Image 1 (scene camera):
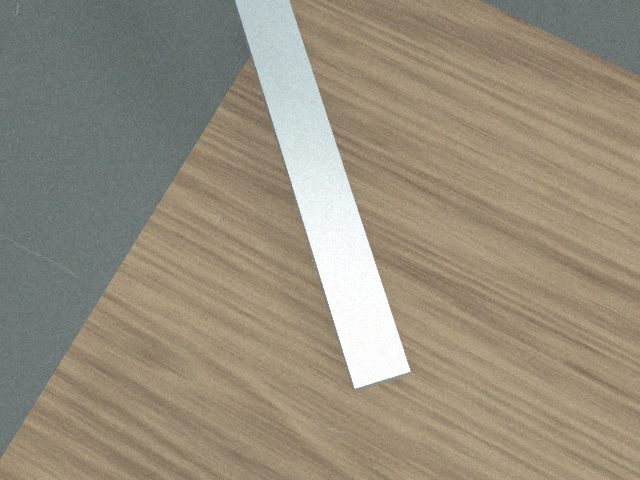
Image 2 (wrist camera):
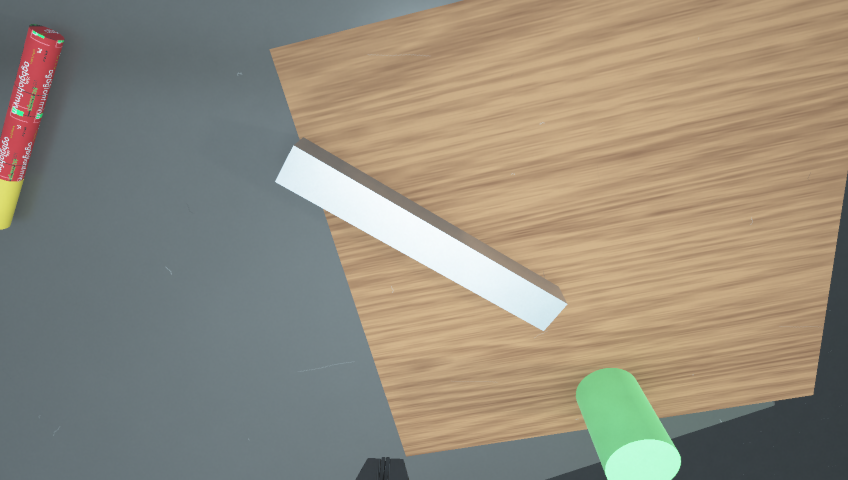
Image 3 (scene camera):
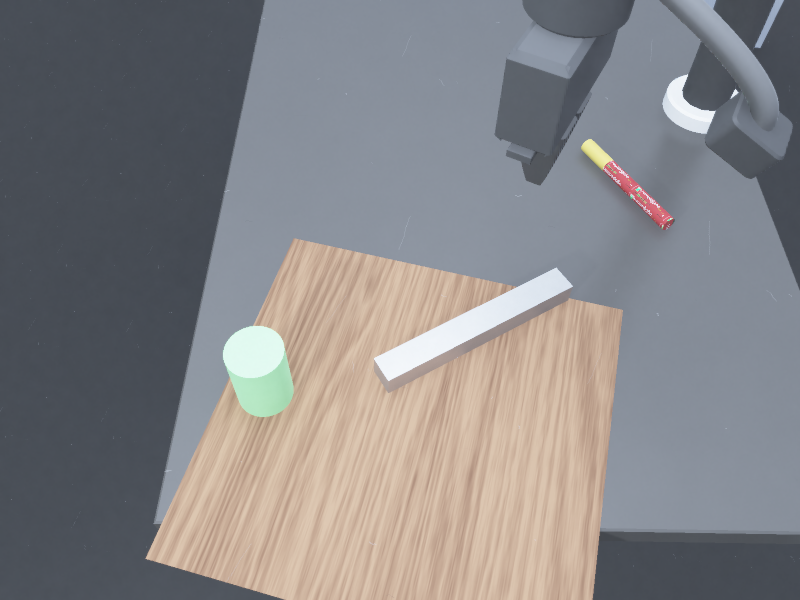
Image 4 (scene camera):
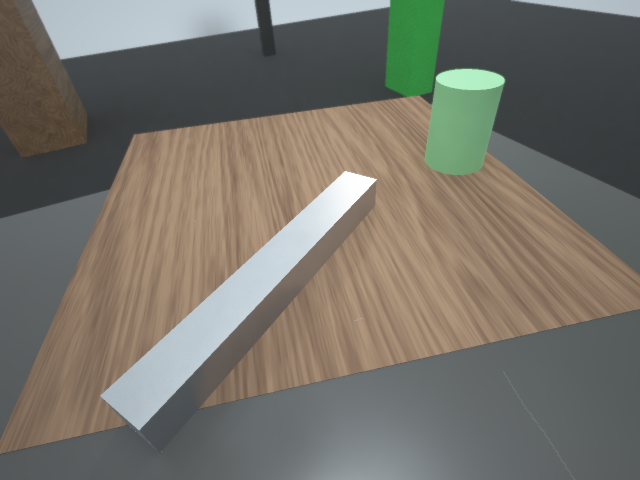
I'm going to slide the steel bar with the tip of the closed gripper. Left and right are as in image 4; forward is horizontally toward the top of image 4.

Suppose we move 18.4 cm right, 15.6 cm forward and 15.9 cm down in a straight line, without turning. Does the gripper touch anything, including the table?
Yes.
